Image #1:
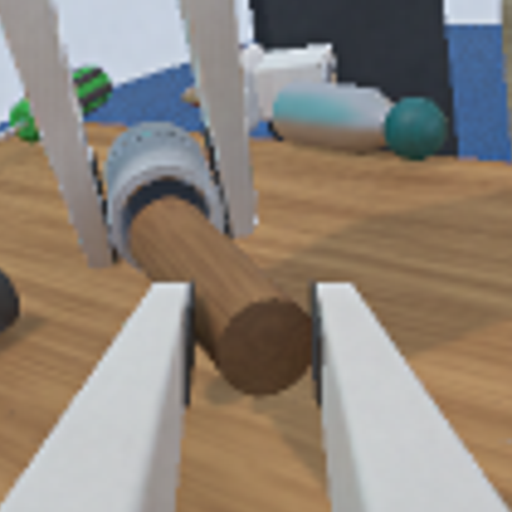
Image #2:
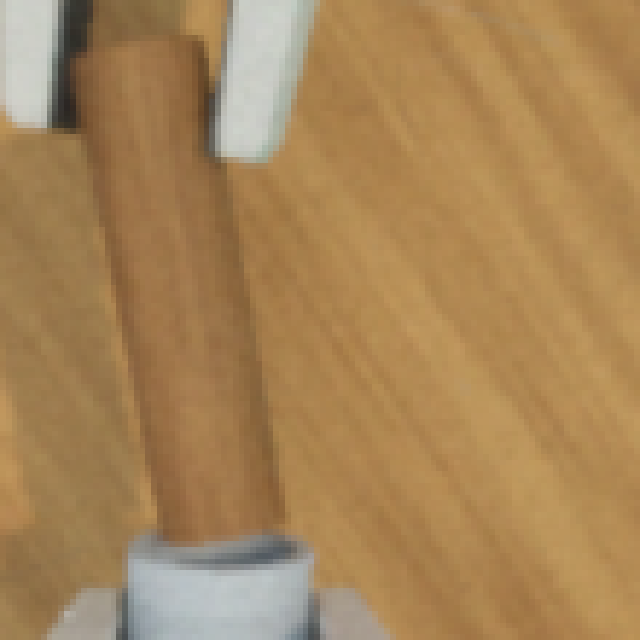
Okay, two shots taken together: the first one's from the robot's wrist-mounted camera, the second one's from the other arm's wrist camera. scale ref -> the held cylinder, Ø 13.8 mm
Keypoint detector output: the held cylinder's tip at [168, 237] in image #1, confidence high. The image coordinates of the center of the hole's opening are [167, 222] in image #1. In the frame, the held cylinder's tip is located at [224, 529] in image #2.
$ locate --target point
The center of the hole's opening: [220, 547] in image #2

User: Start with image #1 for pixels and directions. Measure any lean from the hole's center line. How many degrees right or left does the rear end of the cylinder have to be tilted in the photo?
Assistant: 11.2° left.
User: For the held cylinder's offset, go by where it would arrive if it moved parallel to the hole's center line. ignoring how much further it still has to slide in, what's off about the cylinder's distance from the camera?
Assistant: it's too far
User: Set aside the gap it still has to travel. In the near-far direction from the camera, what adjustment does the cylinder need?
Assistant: Move it nearer the camera.
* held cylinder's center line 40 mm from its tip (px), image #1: [244, 322]
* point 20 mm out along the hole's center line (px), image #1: [176, 261]
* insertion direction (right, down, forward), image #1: [-0.13, -0.34, 0.93]
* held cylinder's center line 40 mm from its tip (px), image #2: [154, 149]
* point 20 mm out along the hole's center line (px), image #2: [223, 359]
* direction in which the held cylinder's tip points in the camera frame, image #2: [0.18, 0.96, 0.22]
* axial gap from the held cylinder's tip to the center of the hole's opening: 1.5 mm
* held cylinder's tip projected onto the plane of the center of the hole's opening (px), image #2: [224, 543]
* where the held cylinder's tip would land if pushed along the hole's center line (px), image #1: [167, 234]
